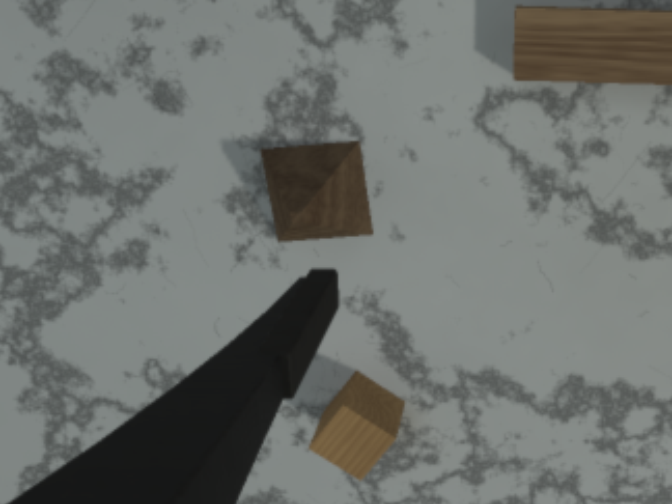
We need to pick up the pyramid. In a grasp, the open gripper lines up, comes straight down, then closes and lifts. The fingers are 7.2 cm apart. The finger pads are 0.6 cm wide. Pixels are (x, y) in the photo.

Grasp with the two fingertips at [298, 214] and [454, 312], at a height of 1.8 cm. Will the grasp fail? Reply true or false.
true
